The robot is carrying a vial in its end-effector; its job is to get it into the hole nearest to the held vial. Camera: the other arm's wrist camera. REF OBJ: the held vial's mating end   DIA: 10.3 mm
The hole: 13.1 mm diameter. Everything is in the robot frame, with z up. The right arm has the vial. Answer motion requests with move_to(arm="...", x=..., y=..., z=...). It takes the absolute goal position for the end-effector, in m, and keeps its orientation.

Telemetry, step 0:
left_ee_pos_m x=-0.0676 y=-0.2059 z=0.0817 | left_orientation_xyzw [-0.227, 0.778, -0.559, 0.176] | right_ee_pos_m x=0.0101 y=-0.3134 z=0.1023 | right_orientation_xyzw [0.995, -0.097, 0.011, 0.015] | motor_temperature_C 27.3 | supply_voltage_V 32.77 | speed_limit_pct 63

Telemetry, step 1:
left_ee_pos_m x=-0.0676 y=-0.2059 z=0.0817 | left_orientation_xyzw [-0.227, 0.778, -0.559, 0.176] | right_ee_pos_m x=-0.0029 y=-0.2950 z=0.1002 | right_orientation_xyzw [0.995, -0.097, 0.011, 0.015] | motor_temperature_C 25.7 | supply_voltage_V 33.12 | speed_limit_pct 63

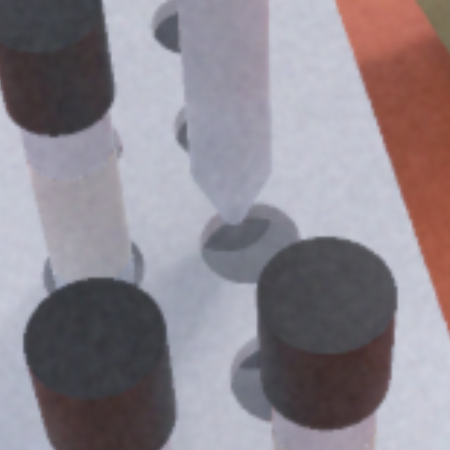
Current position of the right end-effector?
x=-0.0029 y=-0.2950 z=0.1002
